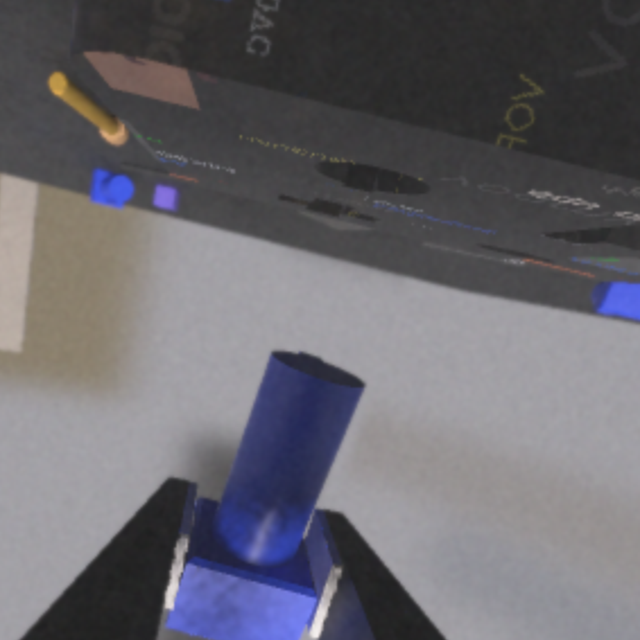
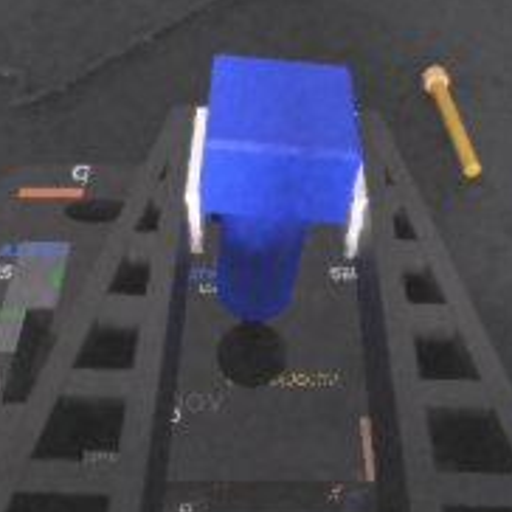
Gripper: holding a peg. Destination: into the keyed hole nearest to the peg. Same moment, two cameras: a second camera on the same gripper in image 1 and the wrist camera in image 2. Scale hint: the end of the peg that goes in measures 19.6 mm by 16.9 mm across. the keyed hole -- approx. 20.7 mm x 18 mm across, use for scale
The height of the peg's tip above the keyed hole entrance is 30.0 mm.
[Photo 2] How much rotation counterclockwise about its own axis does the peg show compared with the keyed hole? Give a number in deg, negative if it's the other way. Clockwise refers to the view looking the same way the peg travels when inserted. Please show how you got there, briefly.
Across its tip, its midline runs from (214, 284) to (291, 290)
Matched to the keyed hole, that would run from (214, 285) to (291, 289)
So it's rolled about 2° clockwise
Answer: -2
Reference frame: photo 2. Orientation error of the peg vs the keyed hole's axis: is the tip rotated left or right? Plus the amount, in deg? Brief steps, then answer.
Tip at (253, 287)
50 mm back along its center line: (282, 108)
If it were straight, that would be at (257, 113)
The difference has a component of 24.6 px right
At about 6.19 px/mm, that's 24.6 / 6.19 = 4.0 mm
Its rear end leans asin(4.0 / 50) = 5° that way, so its tip points left
Answer: 5° left
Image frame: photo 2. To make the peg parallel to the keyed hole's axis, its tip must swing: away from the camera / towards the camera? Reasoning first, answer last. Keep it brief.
Tip at (253, 287)
50 mm back along its center line: (282, 108)
If it were straight, that would be at (257, 113)
The difference has a component of 7.4 px away from the camera
At about 4.09 px/mm, that's 7.4 / 4.09 = 1.8 mm
Its rear end leans asin(1.8 / 50) = 2° that way, so its tip points towards the camera
Answer: Away
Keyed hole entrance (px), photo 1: (371, 179)
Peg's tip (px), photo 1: (318, 368)
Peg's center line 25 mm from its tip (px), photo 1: (270, 492)
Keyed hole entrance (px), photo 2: (252, 353)
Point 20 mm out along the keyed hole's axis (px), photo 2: (253, 311)
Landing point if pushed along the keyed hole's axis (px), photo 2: (251, 353)
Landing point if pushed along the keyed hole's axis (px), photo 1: (372, 179)
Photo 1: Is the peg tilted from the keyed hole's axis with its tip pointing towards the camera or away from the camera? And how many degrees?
1° towards
